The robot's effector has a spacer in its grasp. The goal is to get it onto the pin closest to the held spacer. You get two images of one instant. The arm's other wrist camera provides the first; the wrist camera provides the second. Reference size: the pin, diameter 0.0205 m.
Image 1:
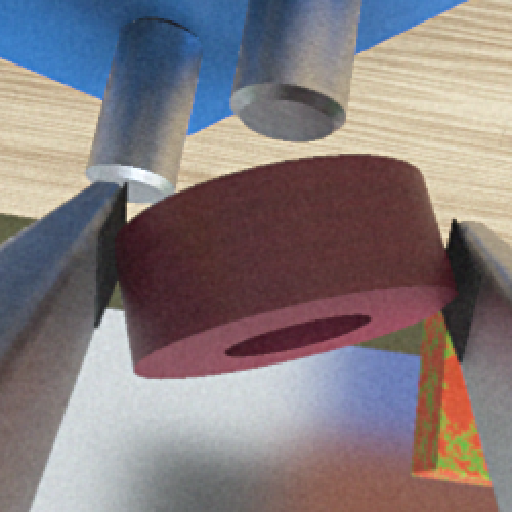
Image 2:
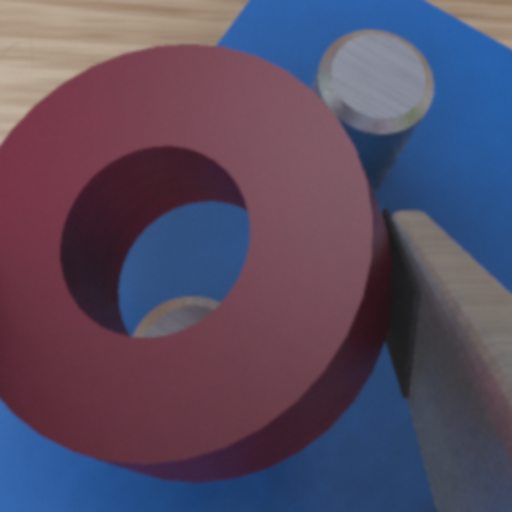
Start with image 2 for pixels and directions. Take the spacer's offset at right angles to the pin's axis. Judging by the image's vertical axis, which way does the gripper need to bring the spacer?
Down
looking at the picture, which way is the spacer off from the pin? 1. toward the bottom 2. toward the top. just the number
2
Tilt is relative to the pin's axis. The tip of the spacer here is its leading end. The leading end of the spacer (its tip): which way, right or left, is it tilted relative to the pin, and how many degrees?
Right, 21°
